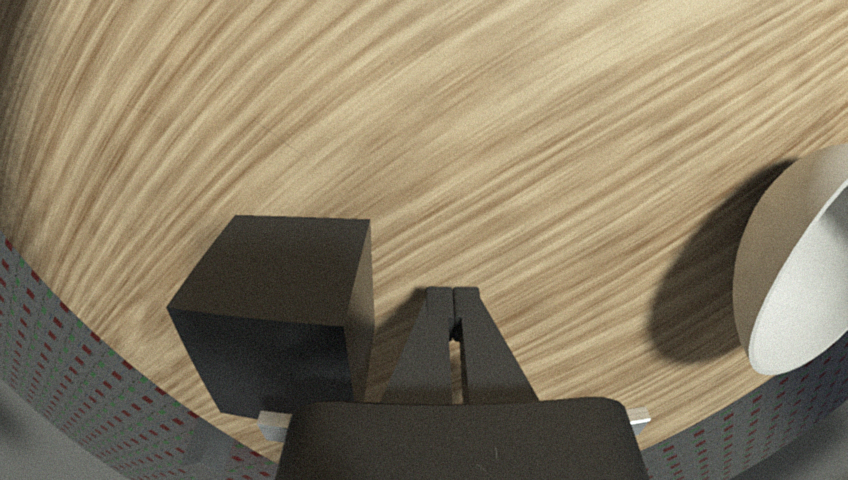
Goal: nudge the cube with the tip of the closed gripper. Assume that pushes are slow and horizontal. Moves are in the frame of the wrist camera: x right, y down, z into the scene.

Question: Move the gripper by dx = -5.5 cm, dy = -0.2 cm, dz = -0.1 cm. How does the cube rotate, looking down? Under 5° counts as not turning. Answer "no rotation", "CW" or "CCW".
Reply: no rotation

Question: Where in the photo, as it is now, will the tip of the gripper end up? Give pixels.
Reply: (323, 293)

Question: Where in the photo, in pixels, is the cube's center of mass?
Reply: (289, 320)

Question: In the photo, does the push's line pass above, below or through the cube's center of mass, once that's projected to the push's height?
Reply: Through it
